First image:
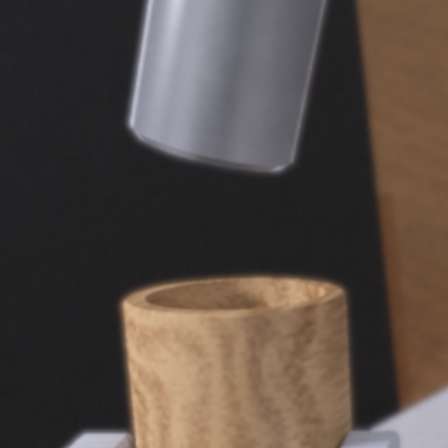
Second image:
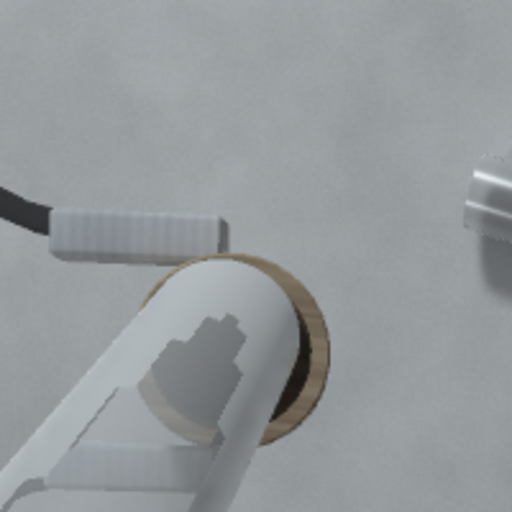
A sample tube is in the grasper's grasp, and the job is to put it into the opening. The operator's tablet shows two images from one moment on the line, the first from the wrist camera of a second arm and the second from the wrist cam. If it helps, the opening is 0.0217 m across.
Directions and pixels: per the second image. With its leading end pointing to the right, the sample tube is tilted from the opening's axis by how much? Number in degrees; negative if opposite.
5
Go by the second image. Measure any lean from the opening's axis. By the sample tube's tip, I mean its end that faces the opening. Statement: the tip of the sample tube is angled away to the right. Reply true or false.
true
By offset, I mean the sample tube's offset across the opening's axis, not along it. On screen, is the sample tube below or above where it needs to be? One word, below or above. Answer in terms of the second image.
above
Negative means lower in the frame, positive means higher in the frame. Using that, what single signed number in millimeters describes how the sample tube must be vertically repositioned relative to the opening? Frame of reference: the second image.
-1.8 mm
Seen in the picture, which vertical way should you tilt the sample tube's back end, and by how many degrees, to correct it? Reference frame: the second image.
Up, 15°
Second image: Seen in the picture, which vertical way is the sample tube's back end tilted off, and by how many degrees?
Down, 15°
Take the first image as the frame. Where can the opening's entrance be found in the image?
(237, 294)
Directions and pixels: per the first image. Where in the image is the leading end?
(212, 150)
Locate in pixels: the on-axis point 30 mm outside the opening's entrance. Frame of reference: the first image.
(220, 44)
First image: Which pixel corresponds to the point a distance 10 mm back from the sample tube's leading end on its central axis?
(227, 67)
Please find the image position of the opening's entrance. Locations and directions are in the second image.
(230, 352)
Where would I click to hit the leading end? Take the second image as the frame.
(224, 333)
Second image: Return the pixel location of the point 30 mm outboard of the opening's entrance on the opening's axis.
(219, 343)
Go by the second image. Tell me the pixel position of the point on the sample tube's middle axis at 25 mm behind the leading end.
(193, 381)
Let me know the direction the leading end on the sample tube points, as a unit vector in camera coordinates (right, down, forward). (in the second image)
[-0.04, -0.32, 0.95]
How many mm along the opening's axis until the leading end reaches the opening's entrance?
17.7 mm
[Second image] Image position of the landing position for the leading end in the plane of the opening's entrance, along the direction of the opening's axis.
(230, 338)
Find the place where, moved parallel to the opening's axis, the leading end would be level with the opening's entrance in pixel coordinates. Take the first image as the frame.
(222, 294)
